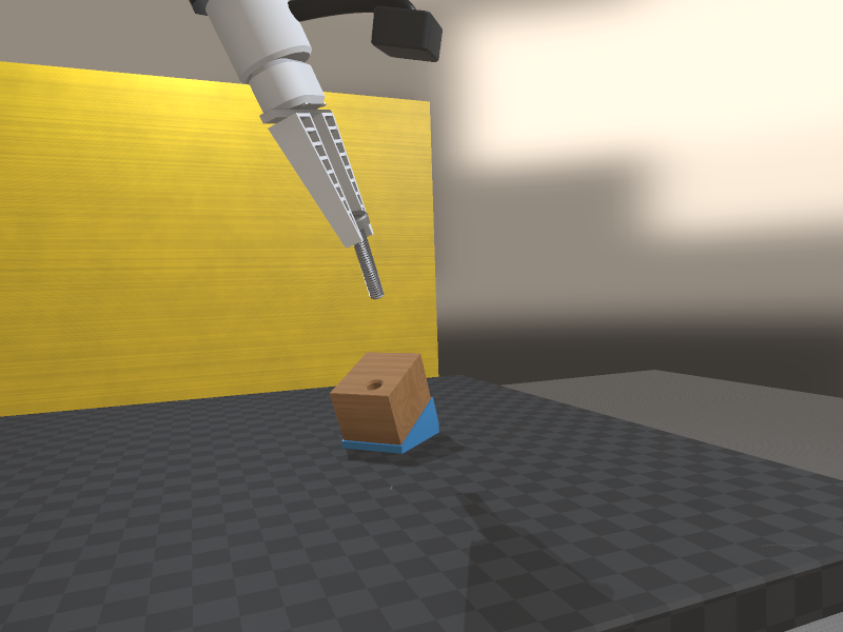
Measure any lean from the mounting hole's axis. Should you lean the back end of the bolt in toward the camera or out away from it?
away

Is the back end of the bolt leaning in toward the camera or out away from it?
toward

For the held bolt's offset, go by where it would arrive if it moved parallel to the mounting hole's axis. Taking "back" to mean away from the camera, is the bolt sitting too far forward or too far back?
too far forward

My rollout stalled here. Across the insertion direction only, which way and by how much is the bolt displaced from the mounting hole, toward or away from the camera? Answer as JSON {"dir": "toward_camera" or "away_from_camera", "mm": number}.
{"dir": "toward_camera", "mm": 8.8}

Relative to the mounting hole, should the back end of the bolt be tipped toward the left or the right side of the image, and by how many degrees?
Toward the right side, 3 degrees

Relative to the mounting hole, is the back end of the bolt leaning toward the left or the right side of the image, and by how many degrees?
Toward the left side, 3 degrees

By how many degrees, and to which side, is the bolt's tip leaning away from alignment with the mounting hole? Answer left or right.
3 degrees, right

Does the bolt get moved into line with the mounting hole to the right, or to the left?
left

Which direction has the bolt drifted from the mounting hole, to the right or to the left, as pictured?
It has drifted to the right.

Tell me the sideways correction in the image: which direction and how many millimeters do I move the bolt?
Left, 21.8 mm
